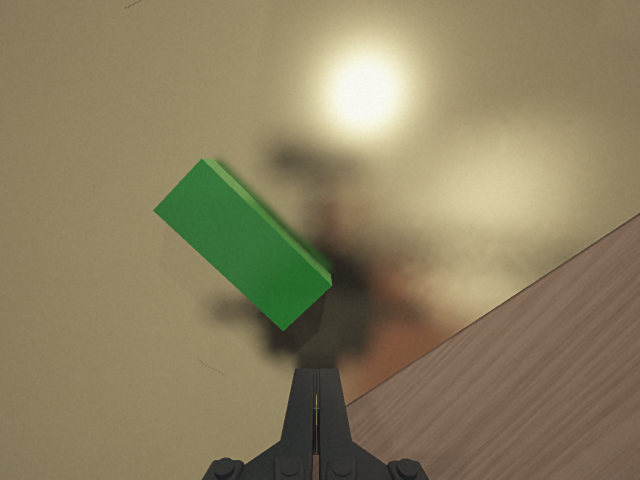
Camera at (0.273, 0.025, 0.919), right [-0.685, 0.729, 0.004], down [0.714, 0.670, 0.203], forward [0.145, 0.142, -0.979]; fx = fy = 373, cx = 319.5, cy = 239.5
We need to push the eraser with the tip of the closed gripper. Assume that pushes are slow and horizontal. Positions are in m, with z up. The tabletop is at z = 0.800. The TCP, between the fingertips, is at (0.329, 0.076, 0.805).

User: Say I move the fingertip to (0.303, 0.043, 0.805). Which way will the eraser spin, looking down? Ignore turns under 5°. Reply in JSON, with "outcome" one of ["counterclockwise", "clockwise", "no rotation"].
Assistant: {"outcome": "counterclockwise"}
